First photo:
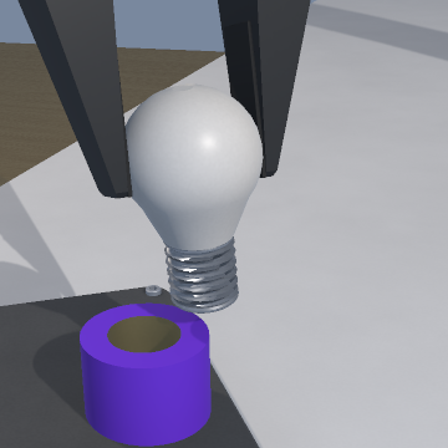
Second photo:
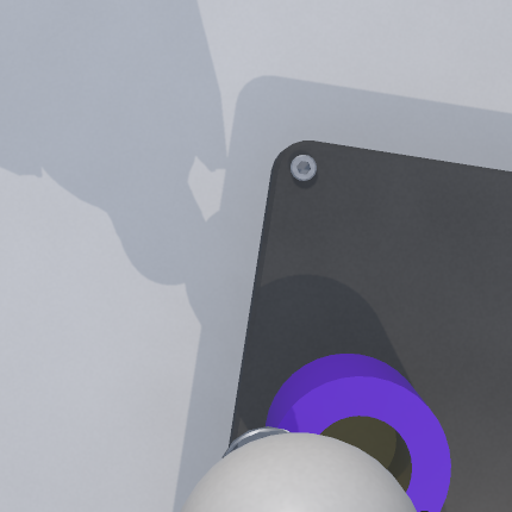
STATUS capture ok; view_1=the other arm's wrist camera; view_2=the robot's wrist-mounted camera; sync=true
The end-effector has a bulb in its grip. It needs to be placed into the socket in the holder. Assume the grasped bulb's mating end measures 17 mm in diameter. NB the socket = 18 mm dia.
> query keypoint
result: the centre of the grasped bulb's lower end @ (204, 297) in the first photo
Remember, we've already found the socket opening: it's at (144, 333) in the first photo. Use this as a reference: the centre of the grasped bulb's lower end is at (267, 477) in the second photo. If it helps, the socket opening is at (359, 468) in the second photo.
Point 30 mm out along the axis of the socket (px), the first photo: (138, 219)
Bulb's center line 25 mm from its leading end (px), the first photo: (194, 203)
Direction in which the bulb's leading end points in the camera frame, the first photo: [0.14, 0.92, 0.36]
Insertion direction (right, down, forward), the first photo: [0.07, 0.94, 0.33]
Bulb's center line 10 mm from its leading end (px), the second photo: (274, 497)
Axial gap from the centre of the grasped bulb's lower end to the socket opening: 7 mm
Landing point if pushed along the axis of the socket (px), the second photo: (266, 464)
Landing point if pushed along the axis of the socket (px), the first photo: (205, 322)

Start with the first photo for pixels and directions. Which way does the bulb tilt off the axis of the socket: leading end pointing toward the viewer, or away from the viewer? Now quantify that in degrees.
2.0° away

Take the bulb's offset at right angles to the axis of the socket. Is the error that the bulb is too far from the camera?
Yes

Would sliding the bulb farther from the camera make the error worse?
Yes

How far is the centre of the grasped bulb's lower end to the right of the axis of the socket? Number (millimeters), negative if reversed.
15

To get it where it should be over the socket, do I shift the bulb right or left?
left

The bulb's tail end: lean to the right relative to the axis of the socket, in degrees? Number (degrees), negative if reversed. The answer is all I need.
-4.2

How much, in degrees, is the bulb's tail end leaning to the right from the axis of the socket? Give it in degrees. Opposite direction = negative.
-4.2

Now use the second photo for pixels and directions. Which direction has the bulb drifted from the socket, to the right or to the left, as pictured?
It has drifted to the left.
